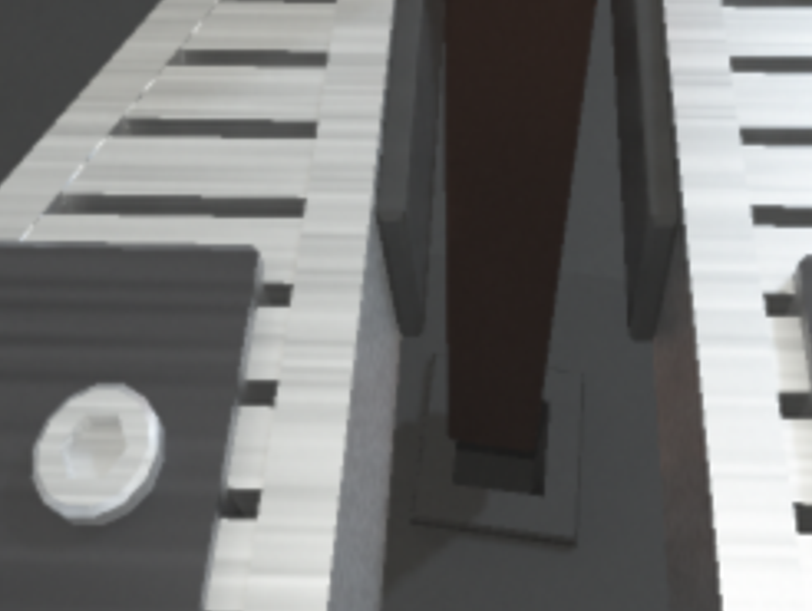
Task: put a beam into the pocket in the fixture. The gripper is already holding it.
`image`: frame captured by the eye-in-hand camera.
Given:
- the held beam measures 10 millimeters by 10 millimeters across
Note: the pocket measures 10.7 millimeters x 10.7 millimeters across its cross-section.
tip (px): (496, 399)
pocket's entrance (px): (502, 441)
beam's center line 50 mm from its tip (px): (511, 174)
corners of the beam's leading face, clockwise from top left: (459, 350), (543, 361), (535, 452), (446, 439)
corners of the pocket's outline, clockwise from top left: (462, 389), (550, 401), (544, 496), (451, 484)
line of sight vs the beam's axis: 20°
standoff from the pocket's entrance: 8.2 mm
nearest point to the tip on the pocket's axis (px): (507, 414)
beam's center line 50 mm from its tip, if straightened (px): (539, 167)
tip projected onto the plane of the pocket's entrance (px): (491, 426)
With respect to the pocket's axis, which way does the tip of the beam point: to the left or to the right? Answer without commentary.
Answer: right
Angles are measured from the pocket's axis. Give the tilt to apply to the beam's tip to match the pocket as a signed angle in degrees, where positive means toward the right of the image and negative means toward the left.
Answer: -3°
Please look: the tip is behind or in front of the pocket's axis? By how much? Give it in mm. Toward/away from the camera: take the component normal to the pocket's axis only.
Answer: behind, 1.3 mm
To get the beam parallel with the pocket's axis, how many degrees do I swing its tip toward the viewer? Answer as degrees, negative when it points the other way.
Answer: 1
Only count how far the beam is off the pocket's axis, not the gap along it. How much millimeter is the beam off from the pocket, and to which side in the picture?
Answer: 1.6 mm to the left
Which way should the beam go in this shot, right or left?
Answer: It should go right.
